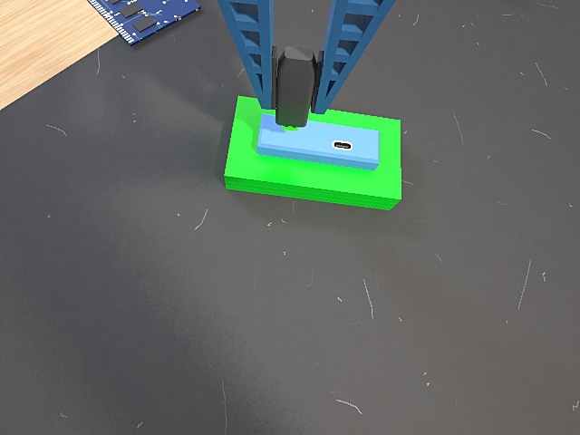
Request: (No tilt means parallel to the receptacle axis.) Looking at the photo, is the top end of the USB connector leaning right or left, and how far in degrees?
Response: Left, 3°

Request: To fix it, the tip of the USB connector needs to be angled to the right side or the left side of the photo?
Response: It needs to be angled to the left side.

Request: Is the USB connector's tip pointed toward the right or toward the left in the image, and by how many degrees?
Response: Toward the right, 3°

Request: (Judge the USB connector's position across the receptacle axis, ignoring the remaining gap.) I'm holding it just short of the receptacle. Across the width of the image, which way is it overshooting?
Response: To the left.
